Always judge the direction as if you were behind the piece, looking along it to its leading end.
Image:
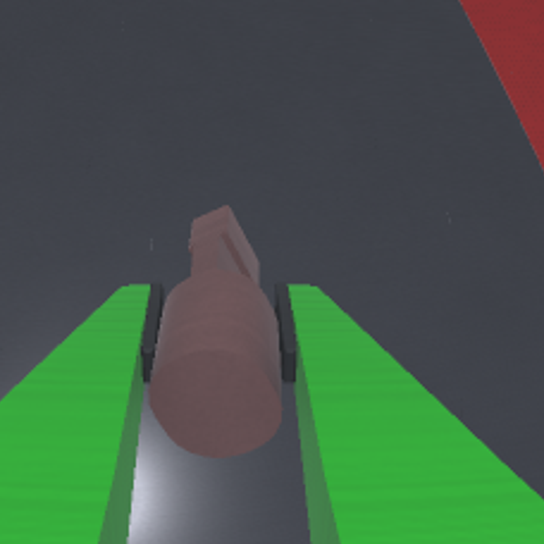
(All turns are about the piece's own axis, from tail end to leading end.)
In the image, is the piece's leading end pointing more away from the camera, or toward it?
away

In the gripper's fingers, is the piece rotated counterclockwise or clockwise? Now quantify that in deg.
counterclockwise, 26°
